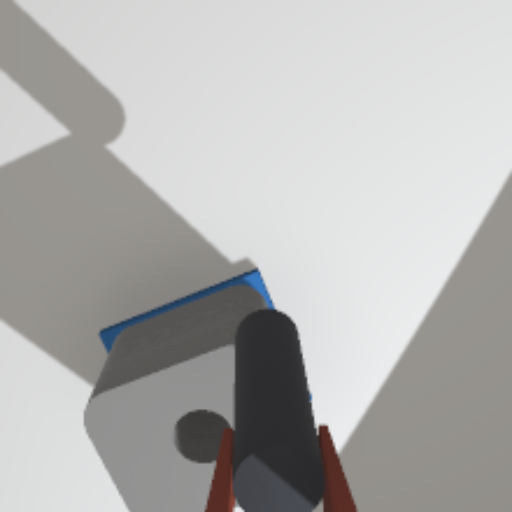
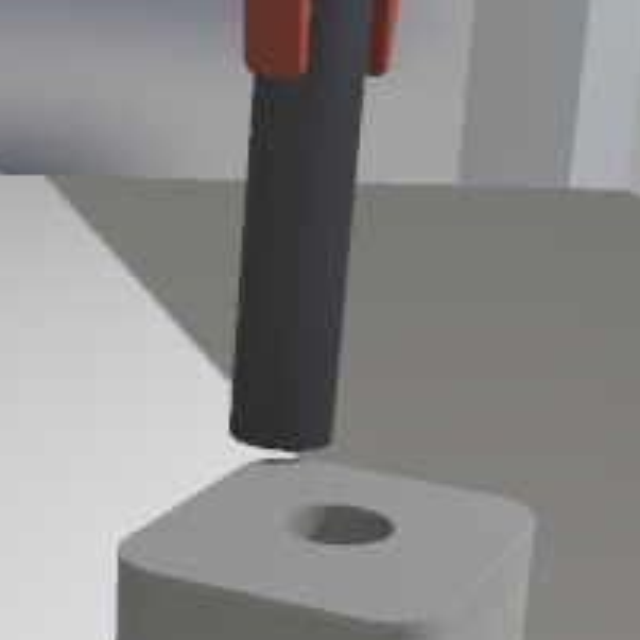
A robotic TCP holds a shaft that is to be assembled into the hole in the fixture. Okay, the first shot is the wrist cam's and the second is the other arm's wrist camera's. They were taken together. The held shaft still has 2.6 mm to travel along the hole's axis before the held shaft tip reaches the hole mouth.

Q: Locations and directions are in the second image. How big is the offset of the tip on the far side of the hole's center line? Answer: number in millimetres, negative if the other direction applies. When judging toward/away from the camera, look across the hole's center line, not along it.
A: 38.8

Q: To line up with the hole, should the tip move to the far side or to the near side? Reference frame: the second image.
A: Near side

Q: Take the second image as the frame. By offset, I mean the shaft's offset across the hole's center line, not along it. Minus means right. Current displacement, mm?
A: 10.8 mm

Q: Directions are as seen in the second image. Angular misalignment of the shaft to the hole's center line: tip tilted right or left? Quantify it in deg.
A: Left, 1 degree

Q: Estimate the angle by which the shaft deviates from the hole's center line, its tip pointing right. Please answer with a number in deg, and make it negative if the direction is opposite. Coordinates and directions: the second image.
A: -1
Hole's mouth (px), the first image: x=202, y=437
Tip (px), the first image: x=267, y=338
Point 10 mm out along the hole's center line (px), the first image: x=201, y=451
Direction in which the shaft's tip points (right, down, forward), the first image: [0.00, -0.34, 0.94]
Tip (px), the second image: x=280, y=435
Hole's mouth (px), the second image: x=336, y=524
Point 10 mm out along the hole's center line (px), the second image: x=340, y=467
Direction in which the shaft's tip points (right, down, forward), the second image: [-0.10, 0.94, 0.34]
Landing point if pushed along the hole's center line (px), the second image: x=279, y=448
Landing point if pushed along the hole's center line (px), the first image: x=266, y=335

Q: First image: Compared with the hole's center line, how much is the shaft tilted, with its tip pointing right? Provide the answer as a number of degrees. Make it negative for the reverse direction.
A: -1
